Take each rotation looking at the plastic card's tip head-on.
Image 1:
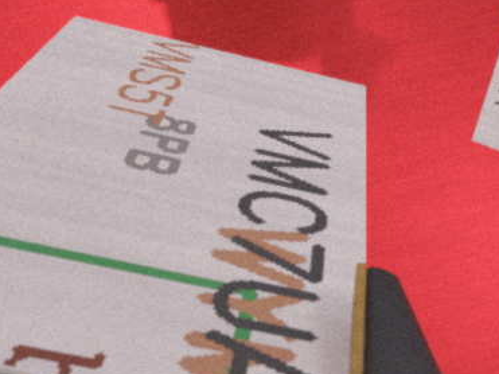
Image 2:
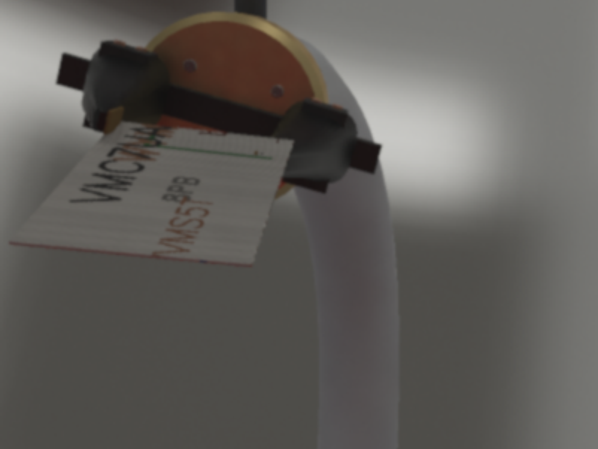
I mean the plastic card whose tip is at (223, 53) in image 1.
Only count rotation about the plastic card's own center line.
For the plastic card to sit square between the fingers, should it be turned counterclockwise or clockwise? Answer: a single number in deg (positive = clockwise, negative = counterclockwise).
10.3
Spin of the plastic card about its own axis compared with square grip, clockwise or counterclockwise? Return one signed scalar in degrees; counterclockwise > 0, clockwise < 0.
10.3
